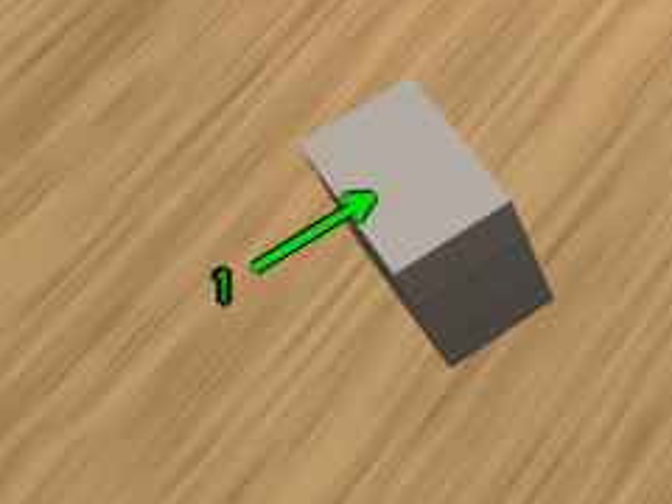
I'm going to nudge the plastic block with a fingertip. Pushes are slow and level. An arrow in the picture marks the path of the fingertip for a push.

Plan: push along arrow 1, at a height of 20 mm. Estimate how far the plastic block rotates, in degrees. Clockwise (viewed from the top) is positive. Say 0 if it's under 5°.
28
